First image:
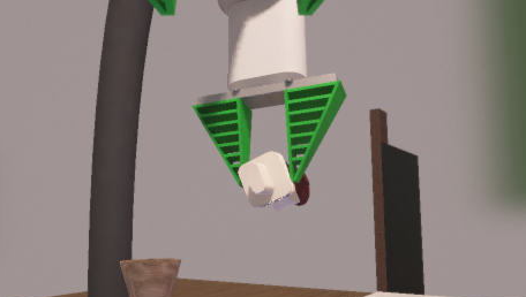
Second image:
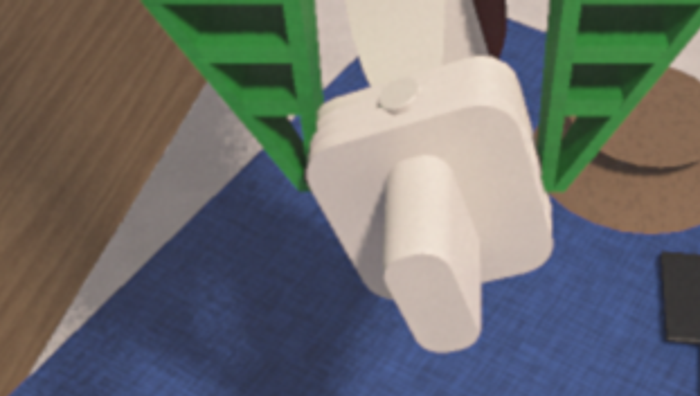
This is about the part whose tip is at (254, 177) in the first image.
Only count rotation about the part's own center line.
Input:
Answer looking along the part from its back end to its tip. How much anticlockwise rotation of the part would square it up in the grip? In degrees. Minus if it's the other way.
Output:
19
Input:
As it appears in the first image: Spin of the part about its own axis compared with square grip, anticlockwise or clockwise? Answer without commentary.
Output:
Anticlockwise
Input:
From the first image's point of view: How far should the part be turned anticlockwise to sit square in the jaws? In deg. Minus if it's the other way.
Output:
-19
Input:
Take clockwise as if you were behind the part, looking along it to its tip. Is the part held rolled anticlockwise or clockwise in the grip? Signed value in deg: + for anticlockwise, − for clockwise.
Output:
-19
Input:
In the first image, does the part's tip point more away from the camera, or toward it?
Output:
Toward
